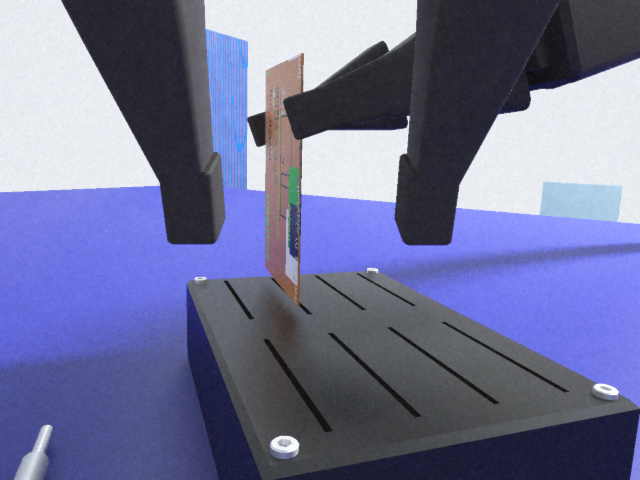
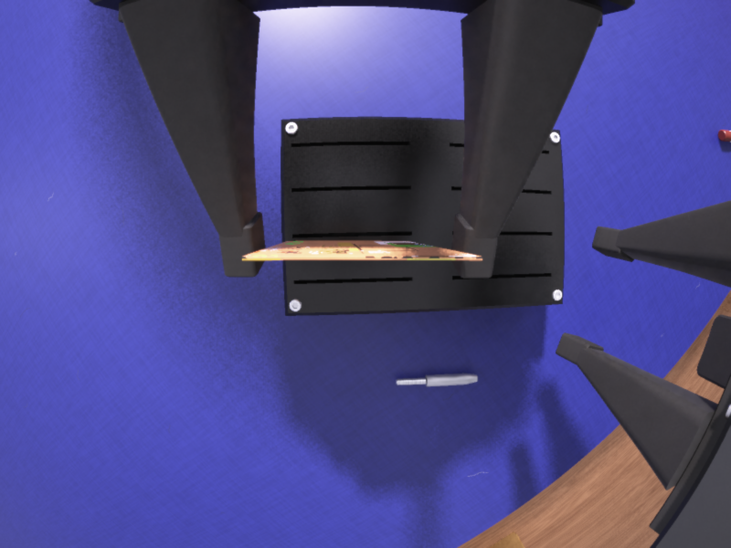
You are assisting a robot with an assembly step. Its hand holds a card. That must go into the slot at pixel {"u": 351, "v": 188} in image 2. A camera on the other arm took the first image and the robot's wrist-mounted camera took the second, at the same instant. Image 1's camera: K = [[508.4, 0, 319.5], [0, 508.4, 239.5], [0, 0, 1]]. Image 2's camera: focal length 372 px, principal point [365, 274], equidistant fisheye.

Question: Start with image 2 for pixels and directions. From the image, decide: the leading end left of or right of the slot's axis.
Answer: left
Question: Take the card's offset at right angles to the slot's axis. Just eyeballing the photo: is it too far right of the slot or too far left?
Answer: It's too far left.
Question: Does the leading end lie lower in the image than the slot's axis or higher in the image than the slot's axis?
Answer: lower
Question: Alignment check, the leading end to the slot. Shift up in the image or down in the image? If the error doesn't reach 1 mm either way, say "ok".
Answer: up
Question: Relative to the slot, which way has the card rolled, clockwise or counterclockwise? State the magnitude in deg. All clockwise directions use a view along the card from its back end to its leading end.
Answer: clockwise, 2°
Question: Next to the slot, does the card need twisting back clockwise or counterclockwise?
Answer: counterclockwise
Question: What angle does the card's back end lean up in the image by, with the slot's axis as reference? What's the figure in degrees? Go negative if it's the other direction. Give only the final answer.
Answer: -1
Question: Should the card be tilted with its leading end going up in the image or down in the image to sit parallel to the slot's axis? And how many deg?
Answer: down, 1°
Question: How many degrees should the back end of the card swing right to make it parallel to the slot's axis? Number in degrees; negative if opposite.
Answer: -2
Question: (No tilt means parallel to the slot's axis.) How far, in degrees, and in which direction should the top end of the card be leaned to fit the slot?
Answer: 2° to the left
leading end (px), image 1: [280, 284]
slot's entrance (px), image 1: [337, 290]
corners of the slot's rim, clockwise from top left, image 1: [314, 275], [317, 275], [366, 309], [361, 309]
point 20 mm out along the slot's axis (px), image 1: [339, 243]
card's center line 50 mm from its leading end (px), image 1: [281, 160]
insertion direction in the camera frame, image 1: [-0.03, 0.99, 0.17]
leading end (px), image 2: [348, 241]
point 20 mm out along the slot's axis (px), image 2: [352, 182]
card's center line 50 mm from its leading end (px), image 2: [355, 248]
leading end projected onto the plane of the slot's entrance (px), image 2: [348, 241]
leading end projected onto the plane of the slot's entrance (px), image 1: [280, 293]
